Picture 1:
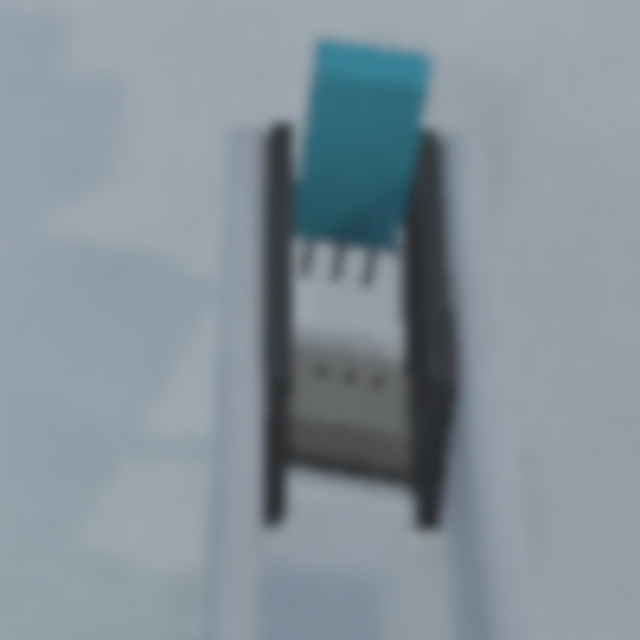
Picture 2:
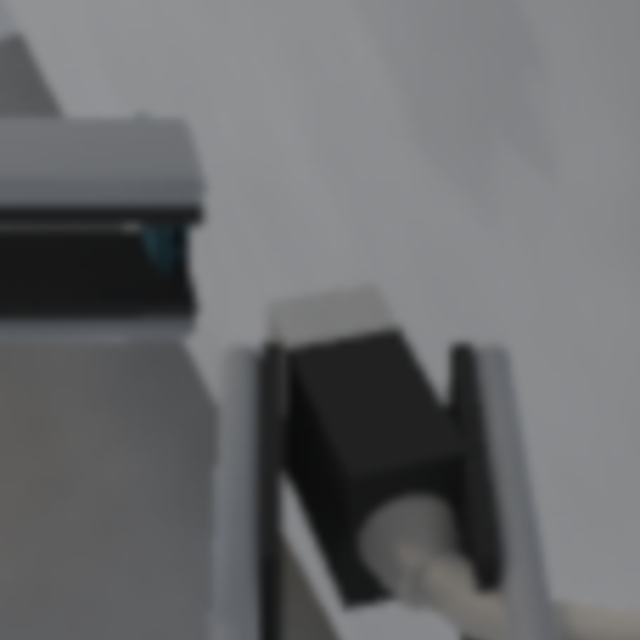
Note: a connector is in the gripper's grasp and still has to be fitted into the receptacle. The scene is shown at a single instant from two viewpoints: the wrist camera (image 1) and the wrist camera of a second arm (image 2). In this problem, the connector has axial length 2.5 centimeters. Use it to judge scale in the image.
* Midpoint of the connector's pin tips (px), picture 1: (335, 278)
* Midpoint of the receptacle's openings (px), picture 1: (350, 376)
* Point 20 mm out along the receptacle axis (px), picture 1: (380, 232)
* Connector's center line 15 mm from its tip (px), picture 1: (357, 152)
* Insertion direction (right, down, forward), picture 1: [-0.08, 0.73, 0.67]
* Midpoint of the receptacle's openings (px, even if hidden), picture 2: (319, 359)
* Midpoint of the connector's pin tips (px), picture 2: (187, 268)
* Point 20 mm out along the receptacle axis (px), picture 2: (261, 241)
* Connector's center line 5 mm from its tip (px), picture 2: (176, 242)
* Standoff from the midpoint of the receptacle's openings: 21.9 mm
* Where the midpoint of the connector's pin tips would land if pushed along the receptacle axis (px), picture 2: (244, 400)
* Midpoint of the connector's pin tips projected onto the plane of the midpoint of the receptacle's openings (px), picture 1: (305, 437)

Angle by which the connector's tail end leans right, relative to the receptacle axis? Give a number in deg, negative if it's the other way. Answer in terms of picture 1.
-1

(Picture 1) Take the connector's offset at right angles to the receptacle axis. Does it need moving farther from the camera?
Yes.

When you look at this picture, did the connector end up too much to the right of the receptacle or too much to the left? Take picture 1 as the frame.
left

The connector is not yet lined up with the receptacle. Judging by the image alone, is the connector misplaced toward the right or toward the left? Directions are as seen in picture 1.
Toward the left

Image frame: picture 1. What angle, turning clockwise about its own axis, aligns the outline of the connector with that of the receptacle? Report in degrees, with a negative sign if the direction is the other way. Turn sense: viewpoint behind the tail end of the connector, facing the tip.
0

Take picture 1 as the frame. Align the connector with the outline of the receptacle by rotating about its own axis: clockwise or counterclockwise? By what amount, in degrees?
0 deg
